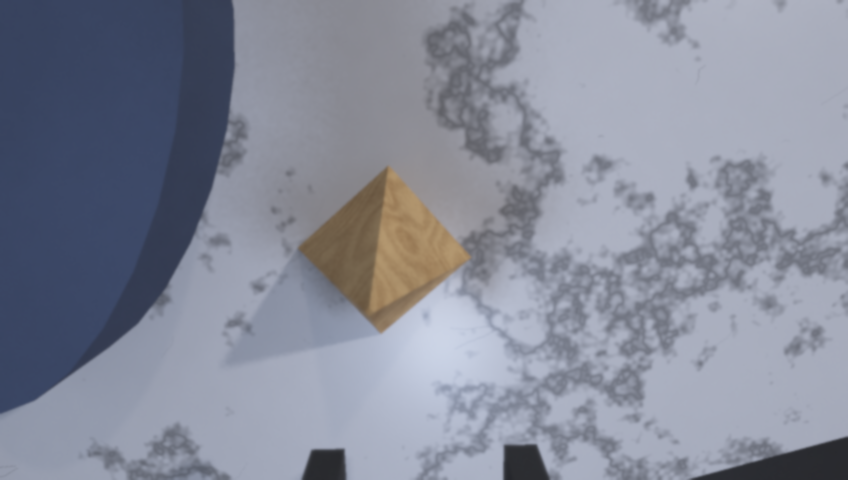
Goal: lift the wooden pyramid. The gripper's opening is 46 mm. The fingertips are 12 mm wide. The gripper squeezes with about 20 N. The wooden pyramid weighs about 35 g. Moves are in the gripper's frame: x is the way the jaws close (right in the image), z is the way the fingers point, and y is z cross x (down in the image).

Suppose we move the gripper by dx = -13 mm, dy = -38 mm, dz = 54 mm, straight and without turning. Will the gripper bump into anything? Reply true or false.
true
